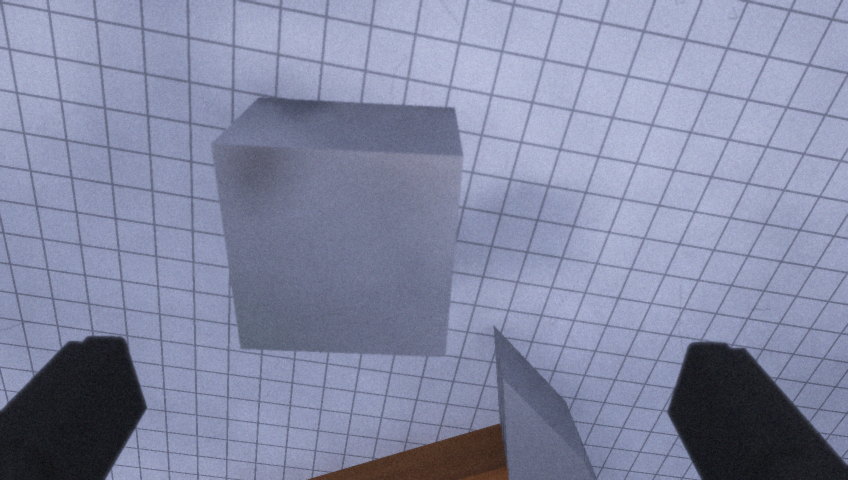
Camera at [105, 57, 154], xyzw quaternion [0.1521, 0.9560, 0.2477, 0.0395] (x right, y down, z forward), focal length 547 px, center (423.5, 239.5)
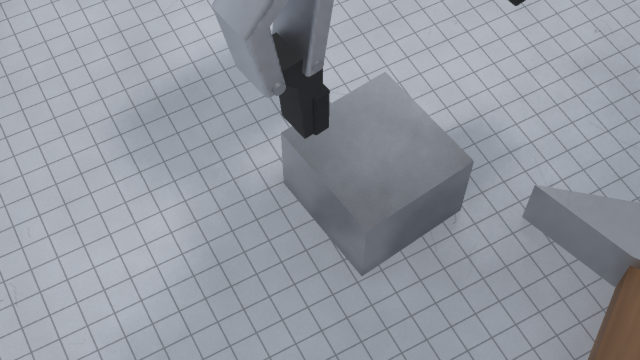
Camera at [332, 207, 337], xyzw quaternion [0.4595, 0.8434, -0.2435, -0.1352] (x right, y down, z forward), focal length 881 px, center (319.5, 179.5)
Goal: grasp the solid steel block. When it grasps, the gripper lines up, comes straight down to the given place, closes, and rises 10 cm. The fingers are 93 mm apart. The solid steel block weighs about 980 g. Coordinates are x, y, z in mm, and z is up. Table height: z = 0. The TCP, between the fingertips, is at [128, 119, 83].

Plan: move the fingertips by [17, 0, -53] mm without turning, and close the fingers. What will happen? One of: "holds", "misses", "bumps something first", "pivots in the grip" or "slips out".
holds

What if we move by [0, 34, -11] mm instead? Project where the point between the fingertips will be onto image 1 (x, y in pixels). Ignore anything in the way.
[459, 451]

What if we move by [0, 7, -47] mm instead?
[421, 265]
